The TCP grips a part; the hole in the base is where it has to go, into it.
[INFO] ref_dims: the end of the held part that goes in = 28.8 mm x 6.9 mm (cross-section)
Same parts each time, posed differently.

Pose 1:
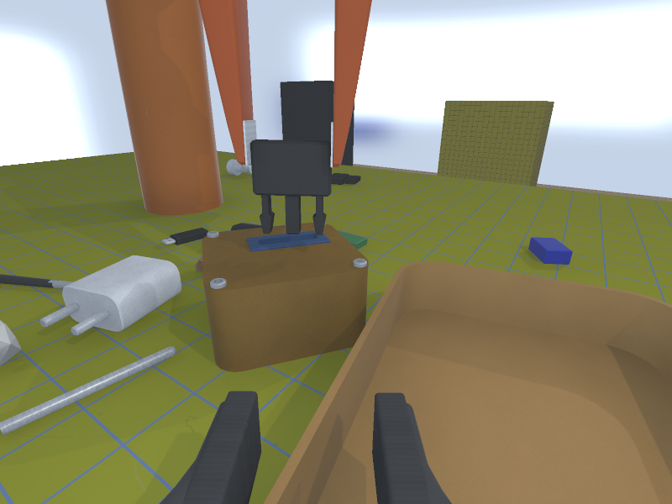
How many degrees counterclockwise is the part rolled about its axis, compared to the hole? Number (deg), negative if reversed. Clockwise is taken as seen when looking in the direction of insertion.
-21
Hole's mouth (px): (288, 238)
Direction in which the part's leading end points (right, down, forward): [-0.02, 0.94, 0.34]

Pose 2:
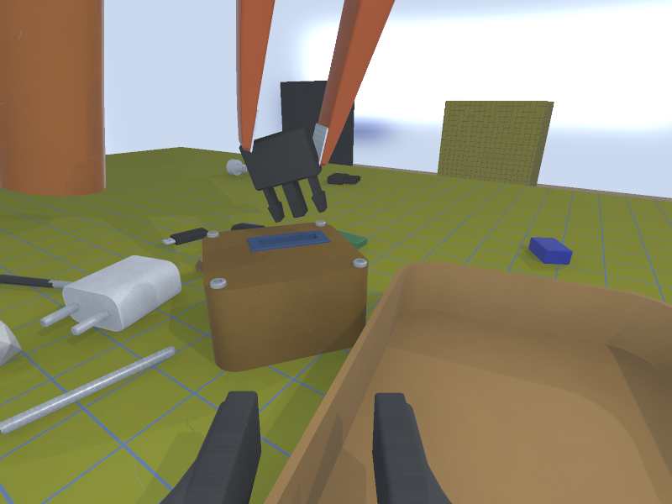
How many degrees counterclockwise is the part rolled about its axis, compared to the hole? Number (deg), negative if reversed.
-32
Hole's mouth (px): (288, 238)
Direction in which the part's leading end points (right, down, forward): [0.29, 0.88, 0.38]

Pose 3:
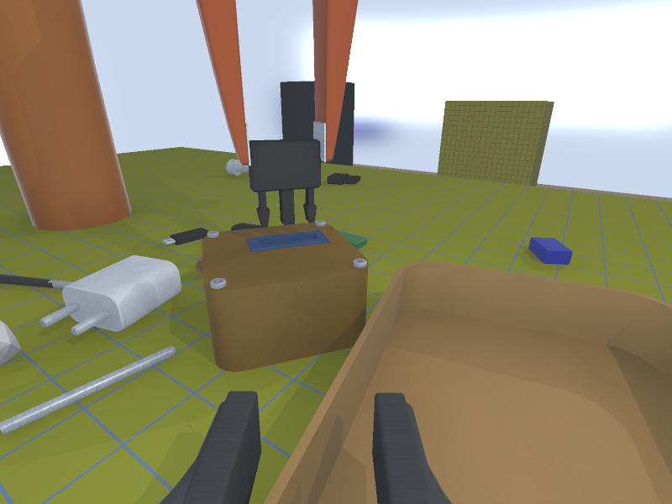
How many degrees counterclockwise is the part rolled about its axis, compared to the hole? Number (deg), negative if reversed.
0
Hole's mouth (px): (288, 238)
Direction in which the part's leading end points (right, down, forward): [-0.01, 0.93, 0.37]
